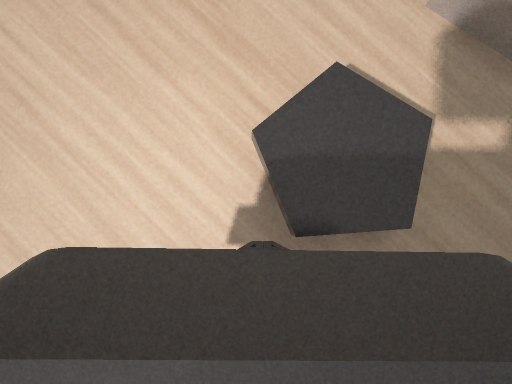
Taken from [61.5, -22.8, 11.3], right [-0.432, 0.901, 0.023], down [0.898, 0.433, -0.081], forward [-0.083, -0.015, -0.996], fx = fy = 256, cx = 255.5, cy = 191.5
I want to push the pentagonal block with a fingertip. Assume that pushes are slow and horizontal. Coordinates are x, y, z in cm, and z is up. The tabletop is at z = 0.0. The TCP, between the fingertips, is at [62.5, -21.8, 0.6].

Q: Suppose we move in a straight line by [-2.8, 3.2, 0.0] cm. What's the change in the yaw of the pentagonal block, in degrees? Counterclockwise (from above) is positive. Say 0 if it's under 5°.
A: 33

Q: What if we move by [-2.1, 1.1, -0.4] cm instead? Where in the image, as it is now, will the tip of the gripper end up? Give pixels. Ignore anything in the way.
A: [306, 211]

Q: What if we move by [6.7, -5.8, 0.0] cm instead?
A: [54, 338]
